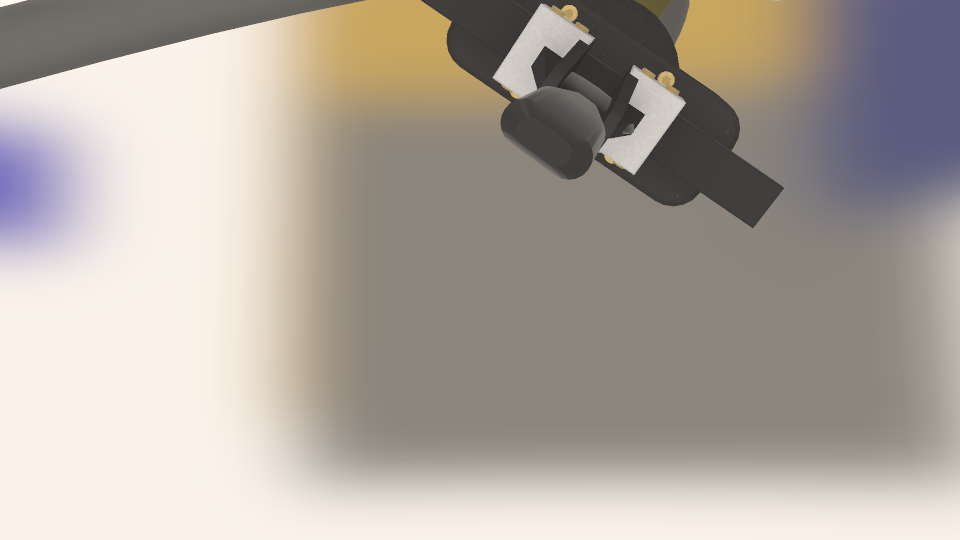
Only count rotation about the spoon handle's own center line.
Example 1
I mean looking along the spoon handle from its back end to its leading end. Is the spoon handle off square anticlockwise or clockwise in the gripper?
anticlockwise
